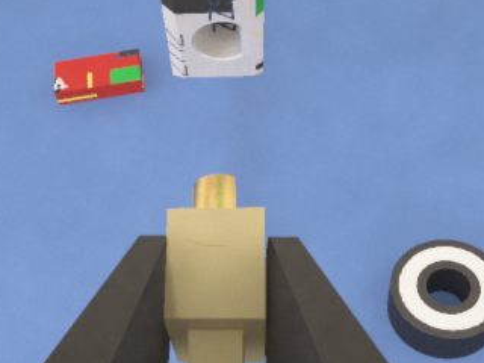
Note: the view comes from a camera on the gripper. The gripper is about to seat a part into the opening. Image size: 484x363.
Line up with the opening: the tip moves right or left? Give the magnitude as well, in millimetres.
right, 0.2 mm
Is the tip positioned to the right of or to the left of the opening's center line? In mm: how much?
left, 0.2 mm
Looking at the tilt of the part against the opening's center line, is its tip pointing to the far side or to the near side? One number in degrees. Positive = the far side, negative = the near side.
0
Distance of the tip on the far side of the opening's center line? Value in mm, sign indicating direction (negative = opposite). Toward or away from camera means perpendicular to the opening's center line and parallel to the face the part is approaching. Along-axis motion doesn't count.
0.4
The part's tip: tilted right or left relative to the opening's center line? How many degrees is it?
0 degrees
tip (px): (219, 186)
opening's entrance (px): (222, 41)
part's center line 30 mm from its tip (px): (217, 358)
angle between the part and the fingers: 55 degrees
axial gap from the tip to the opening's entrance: 29.8 mm
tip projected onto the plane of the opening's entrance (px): (220, 43)
